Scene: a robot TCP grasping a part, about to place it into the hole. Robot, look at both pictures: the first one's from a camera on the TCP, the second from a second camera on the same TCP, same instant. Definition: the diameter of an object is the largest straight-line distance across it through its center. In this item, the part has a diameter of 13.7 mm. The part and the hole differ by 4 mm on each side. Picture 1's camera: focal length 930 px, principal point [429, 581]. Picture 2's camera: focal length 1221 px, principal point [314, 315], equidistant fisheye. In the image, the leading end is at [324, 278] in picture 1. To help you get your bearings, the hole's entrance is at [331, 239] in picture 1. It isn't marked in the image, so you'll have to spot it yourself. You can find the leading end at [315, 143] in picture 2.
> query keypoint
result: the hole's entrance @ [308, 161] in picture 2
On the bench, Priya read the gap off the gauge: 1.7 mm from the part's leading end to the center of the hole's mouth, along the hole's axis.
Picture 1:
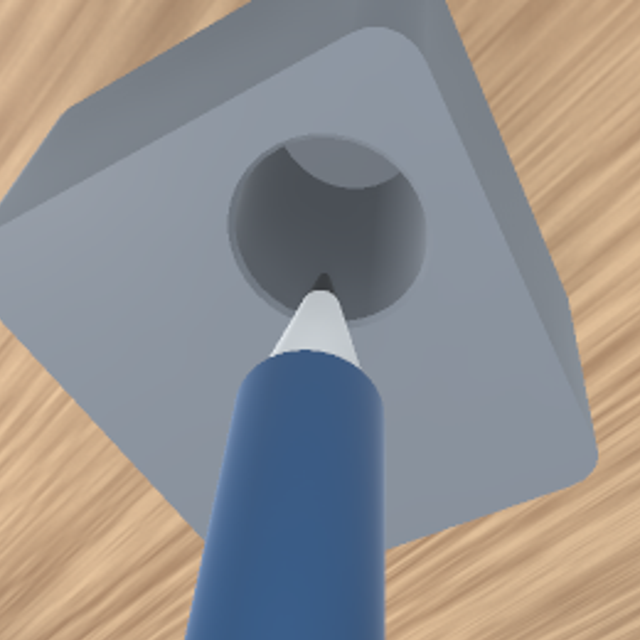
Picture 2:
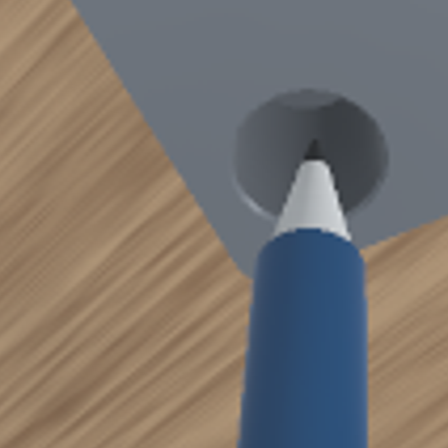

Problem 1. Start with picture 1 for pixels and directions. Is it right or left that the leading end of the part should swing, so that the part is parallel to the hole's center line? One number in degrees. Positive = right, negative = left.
1
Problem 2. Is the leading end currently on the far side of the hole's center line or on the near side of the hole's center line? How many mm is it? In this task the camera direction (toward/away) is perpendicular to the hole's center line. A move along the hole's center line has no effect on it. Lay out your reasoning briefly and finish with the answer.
Picture 1: leading end at [324, 278], hole at [331, 239]
Picture 2: leading end at [315, 143], hole at [308, 161]
Let g be the gap along the axis, d the offset away from picture 1's camera, and s the offset to the right in picture 1
s ≈ -0.1 mm
In picture 1 it looks 4.3 mm out along the axis: 0.46 g + 0.89 d = 4.3
In picture 2 it looks -2.5 mm out along the axis: 0.5 g - 0.84 d - 0.2 s = -2.5
Solving: g = 1.6 mm, d = 4.0 mm
Answer: far side, 4.0 mm
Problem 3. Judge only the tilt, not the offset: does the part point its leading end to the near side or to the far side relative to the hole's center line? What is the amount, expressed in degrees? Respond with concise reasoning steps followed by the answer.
Leading end at [324, 278]
50 mm back along its center line: [294, 574]
If it were straight, that would be at [274, 606]
The difference has a component of 33.2 px to the near side
At about 8.74 px/mm, that's 33.2 / 8.74 = 3.8 mm
Its rear end leans asin(3.8 / 50) = 4° that way, so its leading end points to the far side
Answer: far side, 4°
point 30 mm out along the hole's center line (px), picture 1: [307, 398]
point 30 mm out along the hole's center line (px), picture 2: [310, 284]
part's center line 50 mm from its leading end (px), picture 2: [304, 397]
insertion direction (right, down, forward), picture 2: [-0.01, -0.61, 0.79]
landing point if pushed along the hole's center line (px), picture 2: [315, 137]
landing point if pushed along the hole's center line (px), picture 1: [325, 271]
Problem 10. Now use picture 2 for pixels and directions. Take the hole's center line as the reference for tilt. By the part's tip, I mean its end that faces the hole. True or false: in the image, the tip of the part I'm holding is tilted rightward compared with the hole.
True
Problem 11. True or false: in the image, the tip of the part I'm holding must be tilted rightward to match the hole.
False
